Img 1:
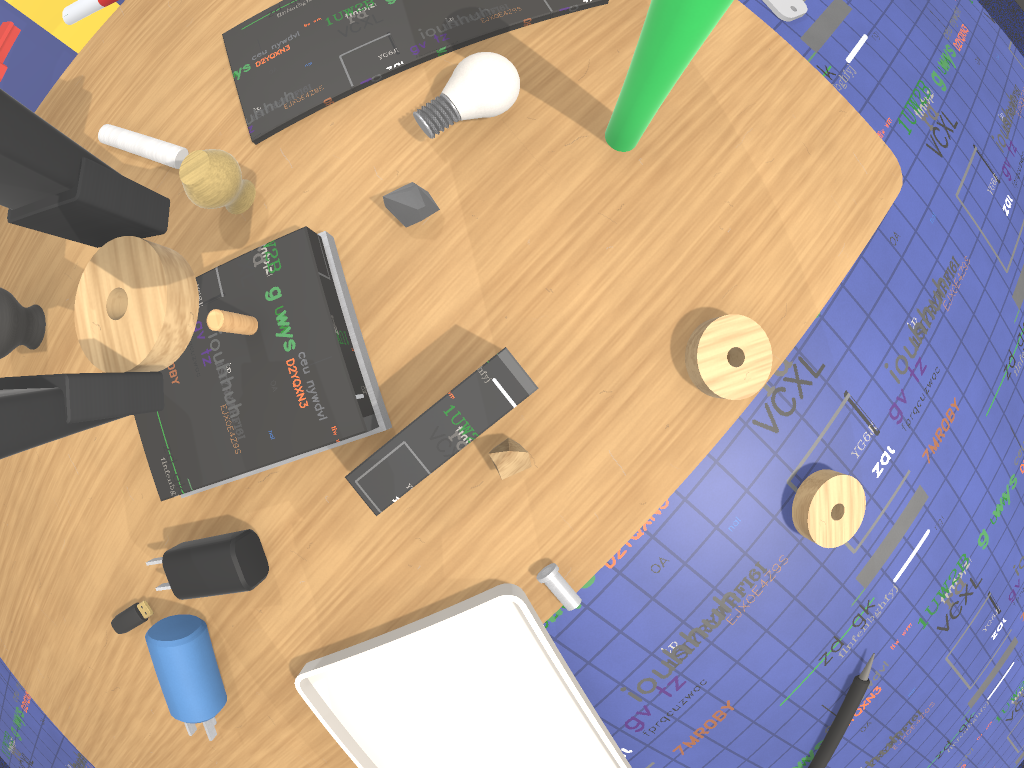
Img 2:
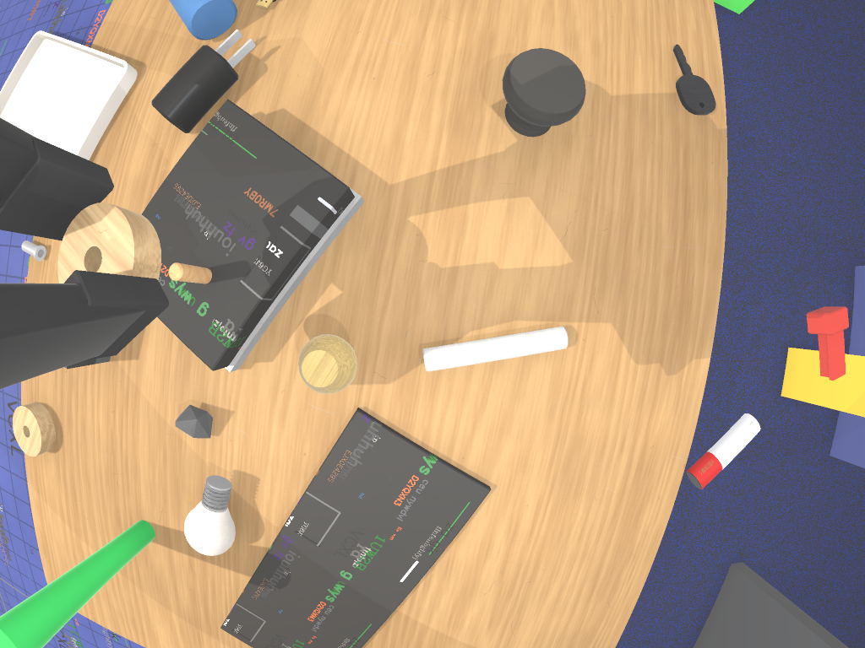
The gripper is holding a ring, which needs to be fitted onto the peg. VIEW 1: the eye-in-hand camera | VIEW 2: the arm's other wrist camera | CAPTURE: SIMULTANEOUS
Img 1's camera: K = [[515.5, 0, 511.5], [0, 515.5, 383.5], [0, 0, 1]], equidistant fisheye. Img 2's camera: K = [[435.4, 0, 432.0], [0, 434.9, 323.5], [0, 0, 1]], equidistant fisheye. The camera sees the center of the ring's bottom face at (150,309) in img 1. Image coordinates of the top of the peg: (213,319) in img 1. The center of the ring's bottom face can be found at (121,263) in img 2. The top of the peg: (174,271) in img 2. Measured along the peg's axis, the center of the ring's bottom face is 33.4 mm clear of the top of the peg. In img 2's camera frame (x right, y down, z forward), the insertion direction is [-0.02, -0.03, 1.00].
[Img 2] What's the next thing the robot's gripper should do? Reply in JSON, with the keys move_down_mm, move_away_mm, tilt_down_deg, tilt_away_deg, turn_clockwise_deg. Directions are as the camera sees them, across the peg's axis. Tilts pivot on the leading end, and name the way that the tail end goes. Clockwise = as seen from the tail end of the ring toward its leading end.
{"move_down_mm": 0.0, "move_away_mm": 0.0, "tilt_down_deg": 0, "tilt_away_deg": 0, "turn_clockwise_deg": 0}
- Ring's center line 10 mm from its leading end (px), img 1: (127,305)
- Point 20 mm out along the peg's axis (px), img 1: (178,313)
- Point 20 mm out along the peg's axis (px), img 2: (145,267)
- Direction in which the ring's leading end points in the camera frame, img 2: [-0.01, -0.03, 1.00]
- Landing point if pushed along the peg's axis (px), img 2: (174,271)
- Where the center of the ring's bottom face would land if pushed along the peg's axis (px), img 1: (213,319)
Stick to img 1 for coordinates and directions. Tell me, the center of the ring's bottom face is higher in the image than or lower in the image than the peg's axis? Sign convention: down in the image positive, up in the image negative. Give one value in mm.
0
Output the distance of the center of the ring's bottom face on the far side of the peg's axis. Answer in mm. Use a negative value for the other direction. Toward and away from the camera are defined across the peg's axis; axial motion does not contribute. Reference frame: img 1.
0
